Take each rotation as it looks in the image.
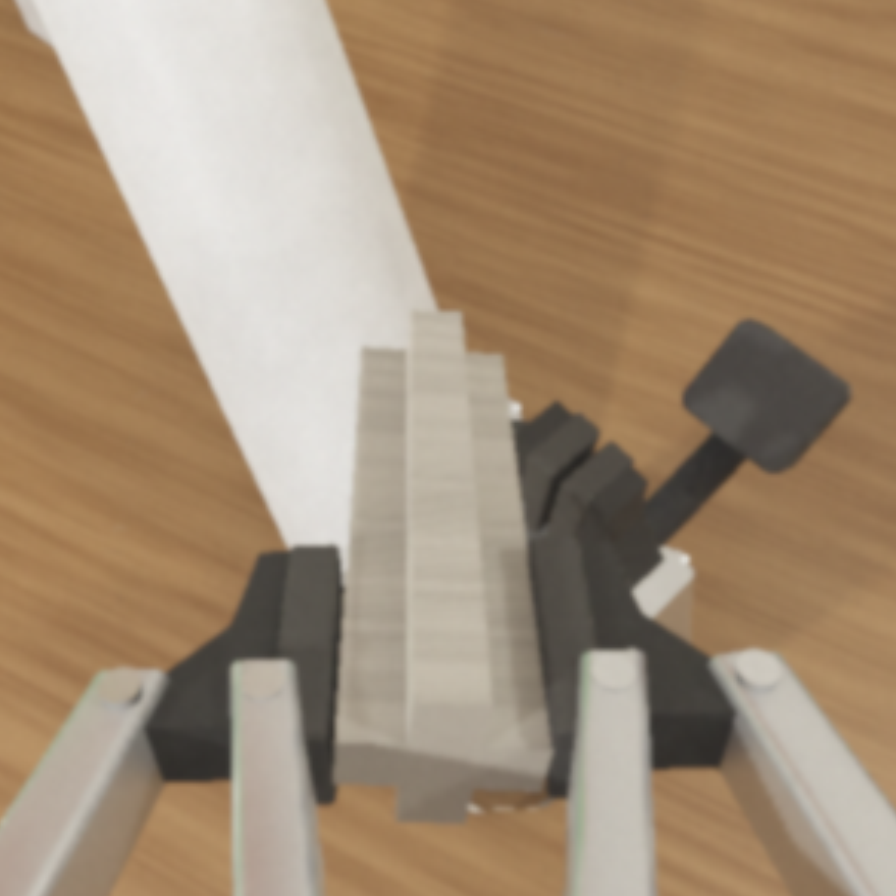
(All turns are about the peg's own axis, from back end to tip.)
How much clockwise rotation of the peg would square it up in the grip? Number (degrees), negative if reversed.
-7
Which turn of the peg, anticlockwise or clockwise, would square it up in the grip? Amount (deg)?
Anticlockwise, 7°
